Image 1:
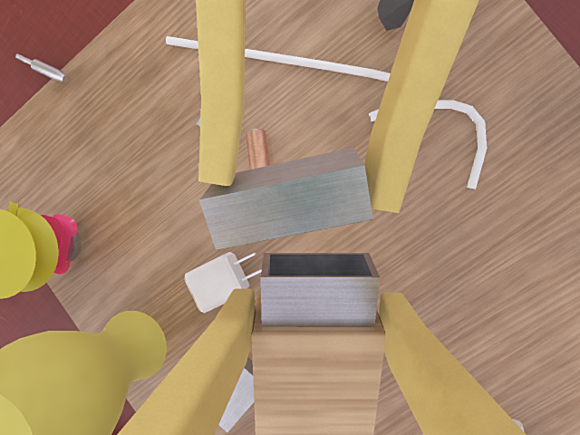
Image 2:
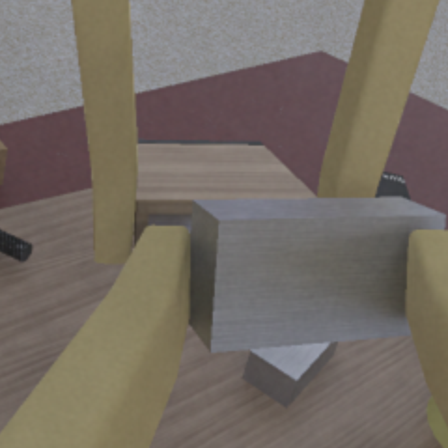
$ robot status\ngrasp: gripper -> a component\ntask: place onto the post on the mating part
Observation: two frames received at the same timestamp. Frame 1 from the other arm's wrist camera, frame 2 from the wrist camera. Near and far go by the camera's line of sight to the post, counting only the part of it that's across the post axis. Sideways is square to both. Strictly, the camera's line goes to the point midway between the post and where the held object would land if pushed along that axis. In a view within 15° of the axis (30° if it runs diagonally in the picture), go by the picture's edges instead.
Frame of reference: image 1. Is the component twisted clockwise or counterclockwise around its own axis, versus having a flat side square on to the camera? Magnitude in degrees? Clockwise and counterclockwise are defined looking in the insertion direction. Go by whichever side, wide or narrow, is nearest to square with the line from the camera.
clockwise, 6.1°

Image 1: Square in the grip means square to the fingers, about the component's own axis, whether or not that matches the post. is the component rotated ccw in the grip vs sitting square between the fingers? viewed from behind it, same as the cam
no

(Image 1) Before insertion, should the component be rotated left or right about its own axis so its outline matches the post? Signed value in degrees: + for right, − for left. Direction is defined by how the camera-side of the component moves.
1.9

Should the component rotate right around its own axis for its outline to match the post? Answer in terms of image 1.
yes

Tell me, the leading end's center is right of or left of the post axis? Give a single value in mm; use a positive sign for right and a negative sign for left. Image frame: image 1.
-8.7

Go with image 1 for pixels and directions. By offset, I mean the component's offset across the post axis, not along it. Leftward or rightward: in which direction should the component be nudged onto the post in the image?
Rightward

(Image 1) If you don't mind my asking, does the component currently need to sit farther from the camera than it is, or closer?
farther

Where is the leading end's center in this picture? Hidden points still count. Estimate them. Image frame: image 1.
(293, 220)

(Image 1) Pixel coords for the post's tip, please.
(318, 264)

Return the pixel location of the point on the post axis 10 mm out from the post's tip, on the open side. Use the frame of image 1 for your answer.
(319, 239)

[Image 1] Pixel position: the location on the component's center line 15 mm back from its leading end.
(282, 175)

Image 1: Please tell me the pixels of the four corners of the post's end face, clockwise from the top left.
(263, 252), (369, 252), (380, 277), (260, 277)

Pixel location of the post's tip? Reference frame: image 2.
(237, 273)

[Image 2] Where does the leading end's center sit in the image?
(297, 255)

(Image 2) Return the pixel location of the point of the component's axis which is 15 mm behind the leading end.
(331, 278)

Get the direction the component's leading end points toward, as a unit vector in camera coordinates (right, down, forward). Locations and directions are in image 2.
[-0.35, -0.09, 0.93]

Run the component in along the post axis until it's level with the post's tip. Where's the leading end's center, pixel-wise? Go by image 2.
(279, 227)

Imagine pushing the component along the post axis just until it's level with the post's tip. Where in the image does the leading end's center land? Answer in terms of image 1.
(292, 280)

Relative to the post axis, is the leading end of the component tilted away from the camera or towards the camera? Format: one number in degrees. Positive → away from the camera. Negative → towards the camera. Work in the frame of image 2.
-6.7

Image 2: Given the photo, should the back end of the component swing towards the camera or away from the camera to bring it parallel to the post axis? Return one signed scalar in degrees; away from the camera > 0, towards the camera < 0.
-6.7
